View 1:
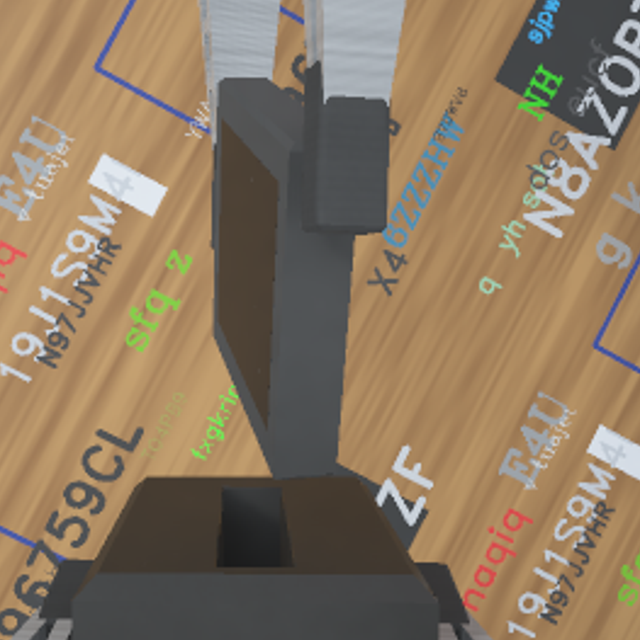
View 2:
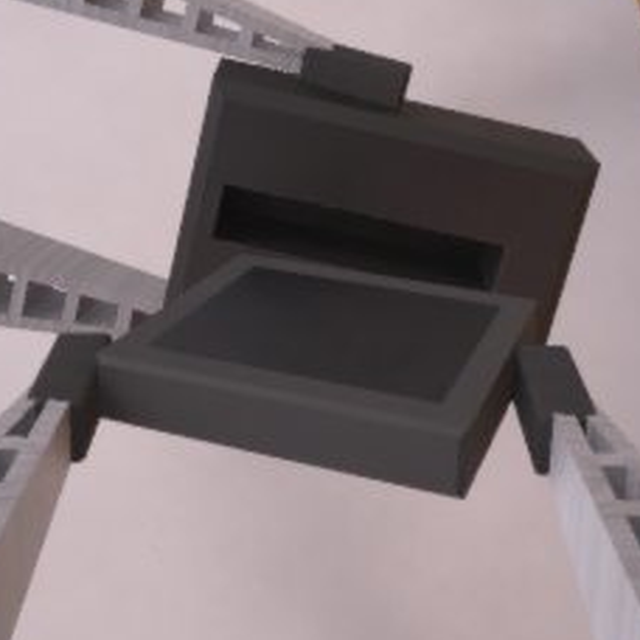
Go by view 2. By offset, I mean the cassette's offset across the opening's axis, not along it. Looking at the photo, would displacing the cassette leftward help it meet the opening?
Yes
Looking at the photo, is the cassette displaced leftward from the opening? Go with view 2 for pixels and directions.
No
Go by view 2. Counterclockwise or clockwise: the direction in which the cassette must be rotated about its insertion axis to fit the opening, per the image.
clockwise
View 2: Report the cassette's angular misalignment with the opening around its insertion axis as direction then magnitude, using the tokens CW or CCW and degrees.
CCW 12
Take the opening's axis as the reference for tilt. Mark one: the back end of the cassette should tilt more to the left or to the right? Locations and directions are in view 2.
right
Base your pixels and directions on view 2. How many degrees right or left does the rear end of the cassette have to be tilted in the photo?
20° right.
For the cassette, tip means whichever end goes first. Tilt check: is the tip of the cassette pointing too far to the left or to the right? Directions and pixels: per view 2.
right
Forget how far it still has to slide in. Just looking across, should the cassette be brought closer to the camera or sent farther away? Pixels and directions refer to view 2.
closer
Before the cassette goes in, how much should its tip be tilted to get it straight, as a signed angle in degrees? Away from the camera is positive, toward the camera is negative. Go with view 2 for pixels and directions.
-6°
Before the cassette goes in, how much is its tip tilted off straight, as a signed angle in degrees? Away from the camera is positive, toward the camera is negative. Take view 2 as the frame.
+6°
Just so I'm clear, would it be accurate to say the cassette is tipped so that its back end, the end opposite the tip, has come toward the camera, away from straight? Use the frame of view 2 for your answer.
Yes
